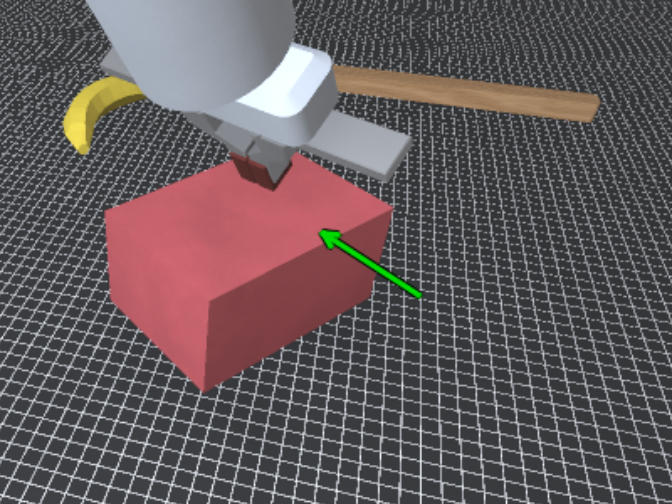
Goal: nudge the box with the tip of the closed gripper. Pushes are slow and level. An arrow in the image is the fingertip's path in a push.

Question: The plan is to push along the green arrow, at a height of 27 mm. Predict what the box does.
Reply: It slides, and turns counterclockwise by about 30° (seen from above).
